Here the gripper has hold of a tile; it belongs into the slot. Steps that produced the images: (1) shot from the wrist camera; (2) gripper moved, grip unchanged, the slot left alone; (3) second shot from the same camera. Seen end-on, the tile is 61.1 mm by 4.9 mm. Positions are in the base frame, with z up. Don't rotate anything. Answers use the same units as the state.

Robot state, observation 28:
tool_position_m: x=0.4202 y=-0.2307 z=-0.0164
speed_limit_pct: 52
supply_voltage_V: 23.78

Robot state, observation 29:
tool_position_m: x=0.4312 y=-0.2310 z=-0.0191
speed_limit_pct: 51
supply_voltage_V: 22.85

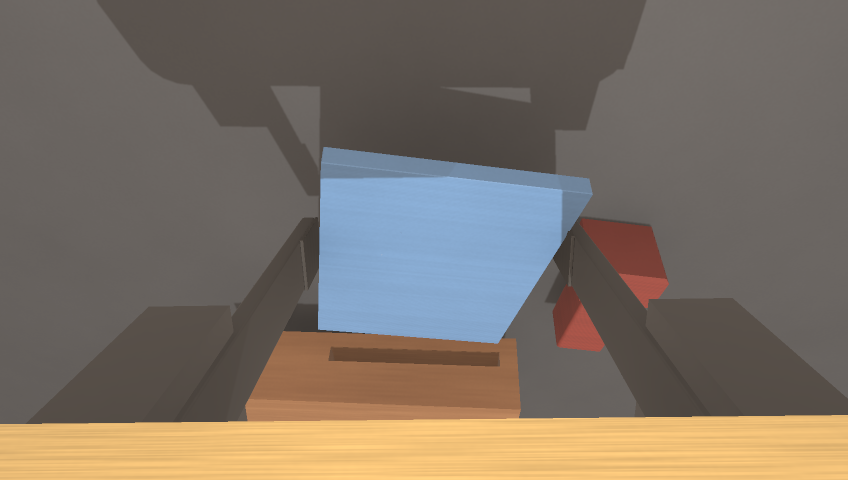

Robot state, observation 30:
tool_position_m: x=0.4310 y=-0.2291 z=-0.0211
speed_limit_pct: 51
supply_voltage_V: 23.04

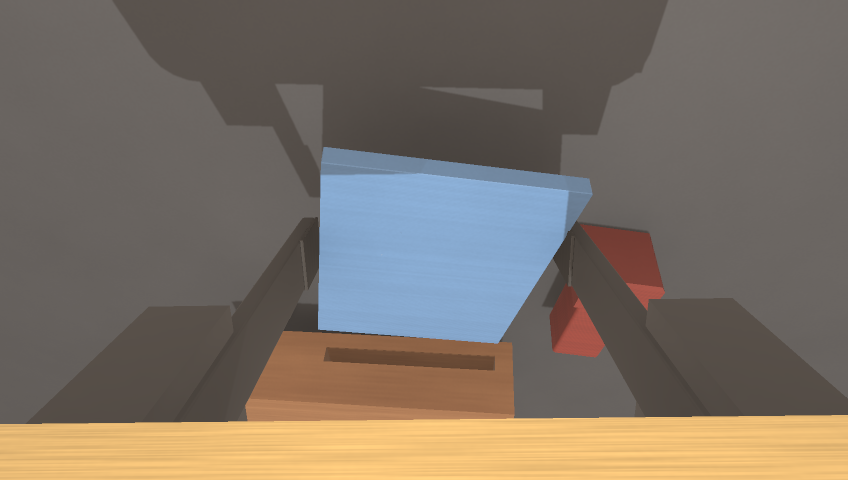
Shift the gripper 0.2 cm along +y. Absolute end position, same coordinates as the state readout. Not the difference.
x=0.4310 y=-0.2271 z=-0.0211
